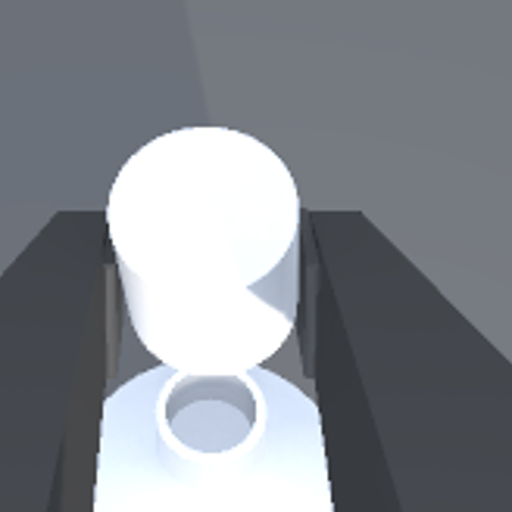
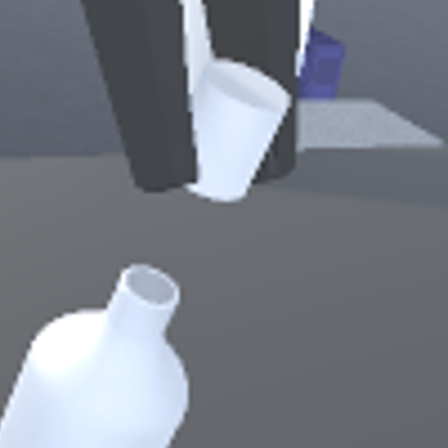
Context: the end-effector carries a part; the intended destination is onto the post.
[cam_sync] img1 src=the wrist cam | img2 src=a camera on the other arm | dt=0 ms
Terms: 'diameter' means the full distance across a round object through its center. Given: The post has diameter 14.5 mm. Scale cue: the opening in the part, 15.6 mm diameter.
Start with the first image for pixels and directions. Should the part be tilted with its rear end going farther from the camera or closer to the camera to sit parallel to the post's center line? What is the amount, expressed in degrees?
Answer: Farther, 3°
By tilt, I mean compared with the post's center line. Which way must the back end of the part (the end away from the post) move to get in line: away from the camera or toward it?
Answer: Away from the camera
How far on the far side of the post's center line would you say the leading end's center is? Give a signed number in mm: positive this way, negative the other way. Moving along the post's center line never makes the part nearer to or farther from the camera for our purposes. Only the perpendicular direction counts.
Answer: 0
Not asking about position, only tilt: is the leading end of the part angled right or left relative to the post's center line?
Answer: Right
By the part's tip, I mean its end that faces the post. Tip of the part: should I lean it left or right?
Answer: Left.
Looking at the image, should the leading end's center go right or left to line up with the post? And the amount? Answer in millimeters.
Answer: 0 mm
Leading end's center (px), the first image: [213, 297]
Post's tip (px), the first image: [210, 410]
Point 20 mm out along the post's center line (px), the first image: [212, 346]
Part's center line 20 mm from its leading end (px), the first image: [203, 218]
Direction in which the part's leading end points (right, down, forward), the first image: [0.06, 0.44, 0.90]
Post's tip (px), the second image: [151, 286]
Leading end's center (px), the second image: [204, 175]
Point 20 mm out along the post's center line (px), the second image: [182, 218]
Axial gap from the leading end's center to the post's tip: 32 mm
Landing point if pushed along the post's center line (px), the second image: [152, 287]
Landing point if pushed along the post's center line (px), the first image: [210, 407]
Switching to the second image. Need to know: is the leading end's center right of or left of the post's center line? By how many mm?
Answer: 0 mm
